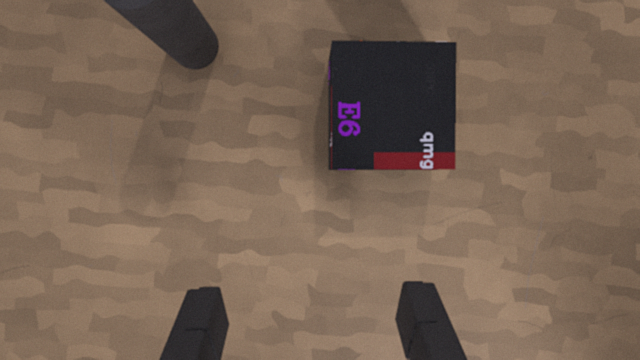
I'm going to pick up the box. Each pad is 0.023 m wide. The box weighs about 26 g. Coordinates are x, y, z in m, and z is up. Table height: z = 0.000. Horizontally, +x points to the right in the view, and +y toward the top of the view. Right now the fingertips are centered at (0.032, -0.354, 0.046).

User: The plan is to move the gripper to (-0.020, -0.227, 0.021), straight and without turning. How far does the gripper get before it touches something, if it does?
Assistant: About 0.073 m
